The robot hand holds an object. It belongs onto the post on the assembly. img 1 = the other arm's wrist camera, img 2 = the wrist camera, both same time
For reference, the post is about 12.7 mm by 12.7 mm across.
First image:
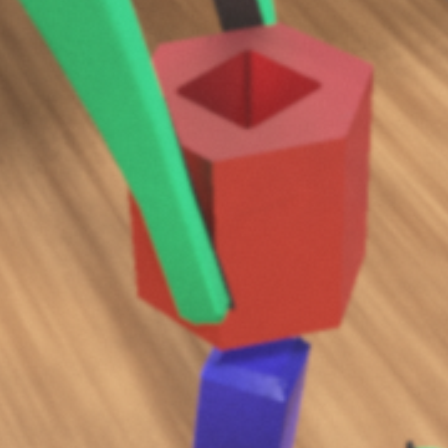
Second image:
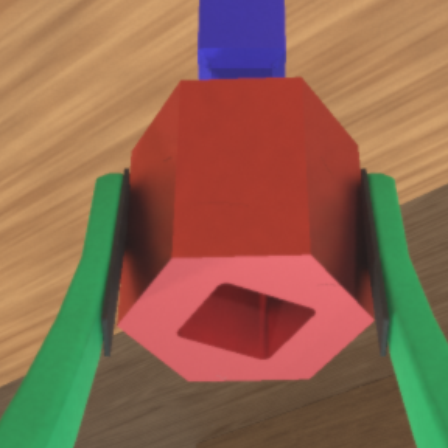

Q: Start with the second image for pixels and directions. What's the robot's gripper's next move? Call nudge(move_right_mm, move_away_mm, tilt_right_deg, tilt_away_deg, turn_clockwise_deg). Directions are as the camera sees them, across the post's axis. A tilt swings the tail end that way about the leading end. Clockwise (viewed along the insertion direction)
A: nudge(-0.4, 2.3, 0, 7, -28)
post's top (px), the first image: (257, 349)
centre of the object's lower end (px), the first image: (252, 276)
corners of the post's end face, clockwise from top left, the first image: (233, 315), (304, 335), (283, 384), (210, 363)
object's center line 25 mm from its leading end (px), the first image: (248, 115)
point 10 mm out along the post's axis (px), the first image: (265, 295)
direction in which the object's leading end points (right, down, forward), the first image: [0.09, 0.72, 0.69]
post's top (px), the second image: (241, 86)
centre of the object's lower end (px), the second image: (244, 146)
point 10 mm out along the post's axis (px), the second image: (241, 142)
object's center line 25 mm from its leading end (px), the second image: (245, 296)
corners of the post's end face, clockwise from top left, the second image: (204, 64), (278, 64), (277, 108), (206, 108)
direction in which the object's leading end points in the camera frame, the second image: [0.00, -0.75, 0.66]
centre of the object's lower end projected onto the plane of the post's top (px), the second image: (244, 77)
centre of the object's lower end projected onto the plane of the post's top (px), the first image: (243, 343)
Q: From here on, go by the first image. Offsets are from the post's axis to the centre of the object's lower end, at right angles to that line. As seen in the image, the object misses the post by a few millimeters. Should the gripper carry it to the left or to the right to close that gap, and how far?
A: To the right, 2 mm
